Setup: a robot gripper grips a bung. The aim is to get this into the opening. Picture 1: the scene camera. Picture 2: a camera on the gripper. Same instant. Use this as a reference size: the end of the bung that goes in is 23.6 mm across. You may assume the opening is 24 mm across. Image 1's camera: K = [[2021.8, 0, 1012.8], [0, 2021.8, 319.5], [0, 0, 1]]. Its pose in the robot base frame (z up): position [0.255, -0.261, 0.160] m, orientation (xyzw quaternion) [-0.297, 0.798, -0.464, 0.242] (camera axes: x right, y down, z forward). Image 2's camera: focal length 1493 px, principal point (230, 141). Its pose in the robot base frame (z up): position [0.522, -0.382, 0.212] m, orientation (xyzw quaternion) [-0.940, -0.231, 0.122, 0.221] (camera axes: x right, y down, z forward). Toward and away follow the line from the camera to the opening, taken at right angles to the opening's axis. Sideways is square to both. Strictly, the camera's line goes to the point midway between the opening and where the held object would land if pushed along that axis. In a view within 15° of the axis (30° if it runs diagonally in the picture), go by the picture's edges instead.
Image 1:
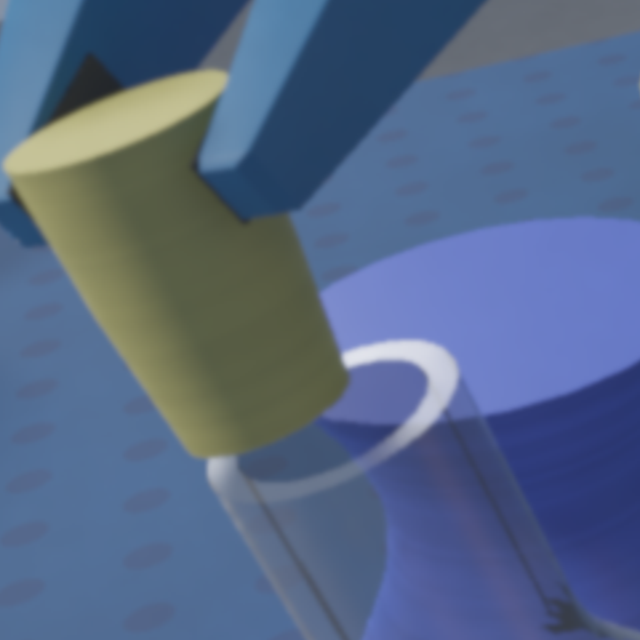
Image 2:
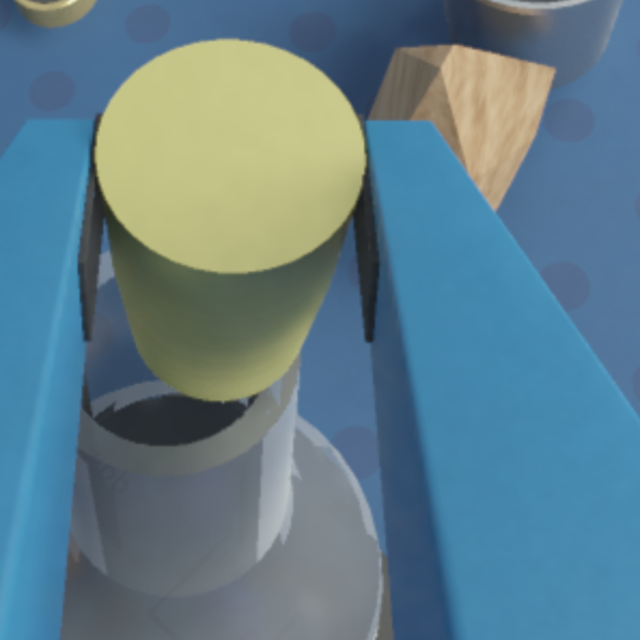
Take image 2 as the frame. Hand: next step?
Swing the bung's rear end 5 deg farther from the camera, pivoting on its tip. Move the bung 6.0 mm left and 2.0 mm closer to the camera. Then slide it straight in.
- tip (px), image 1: (269, 410)
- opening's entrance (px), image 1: (333, 418)
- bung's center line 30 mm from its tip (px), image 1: (151, 184)
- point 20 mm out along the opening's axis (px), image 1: (255, 279)
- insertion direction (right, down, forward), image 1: [0.27, 0.81, 0.52]
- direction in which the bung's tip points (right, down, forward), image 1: [0.28, 0.86, 0.43]
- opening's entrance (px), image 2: (167, 350)
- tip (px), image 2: (218, 318)
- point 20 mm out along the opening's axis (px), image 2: (161, 260)
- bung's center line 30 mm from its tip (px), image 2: (227, 192)
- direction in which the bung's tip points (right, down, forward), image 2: [-0.04, 0.51, 0.86]
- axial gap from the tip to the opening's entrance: 3.5 mm
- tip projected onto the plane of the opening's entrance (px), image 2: (218, 333)
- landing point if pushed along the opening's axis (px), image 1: (282, 434)
